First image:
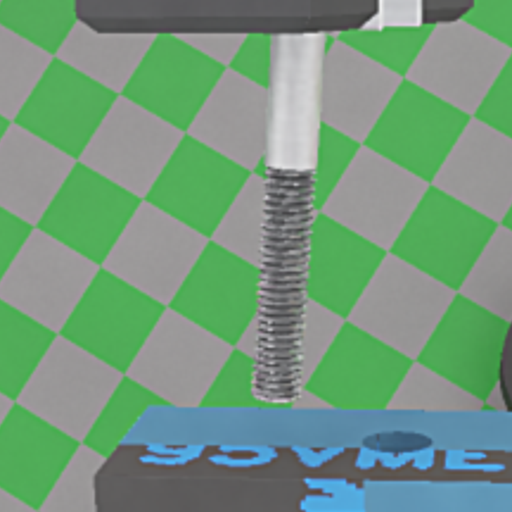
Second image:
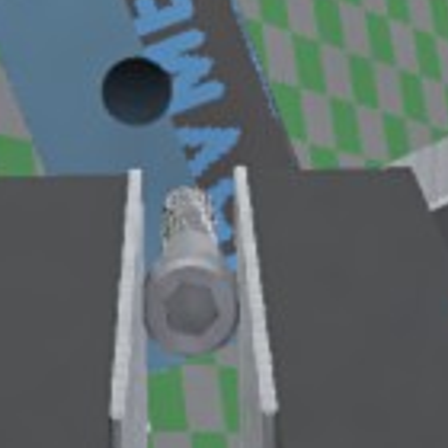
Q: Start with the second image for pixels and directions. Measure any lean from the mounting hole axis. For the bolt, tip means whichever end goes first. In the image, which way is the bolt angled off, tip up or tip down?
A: Tip down

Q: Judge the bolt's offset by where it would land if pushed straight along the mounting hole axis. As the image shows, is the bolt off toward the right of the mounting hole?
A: Yes

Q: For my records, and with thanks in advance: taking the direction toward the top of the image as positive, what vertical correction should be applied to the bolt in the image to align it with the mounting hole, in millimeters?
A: +8.6 mm

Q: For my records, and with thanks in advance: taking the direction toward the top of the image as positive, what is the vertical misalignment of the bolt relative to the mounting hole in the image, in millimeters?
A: -8.6 mm

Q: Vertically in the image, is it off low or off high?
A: Low
